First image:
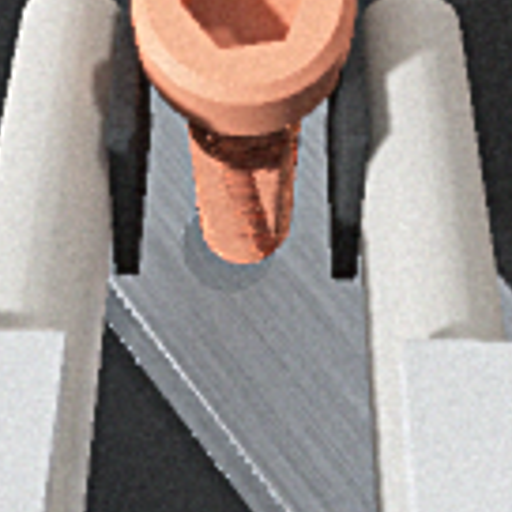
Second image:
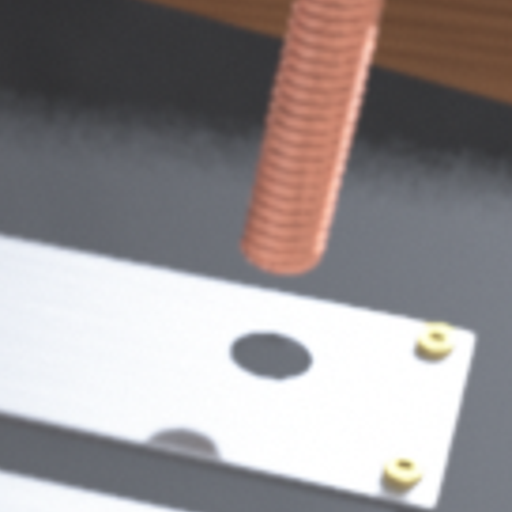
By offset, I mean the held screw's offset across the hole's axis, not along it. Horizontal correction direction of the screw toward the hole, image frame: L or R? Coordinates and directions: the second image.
R
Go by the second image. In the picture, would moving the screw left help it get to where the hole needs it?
No
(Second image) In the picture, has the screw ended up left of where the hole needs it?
Yes
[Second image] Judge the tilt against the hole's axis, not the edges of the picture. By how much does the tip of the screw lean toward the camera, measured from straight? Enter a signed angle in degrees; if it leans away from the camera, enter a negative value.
2°
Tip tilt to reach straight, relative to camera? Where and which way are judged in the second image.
2° away from the camera.
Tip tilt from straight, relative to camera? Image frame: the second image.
2° toward the camera.
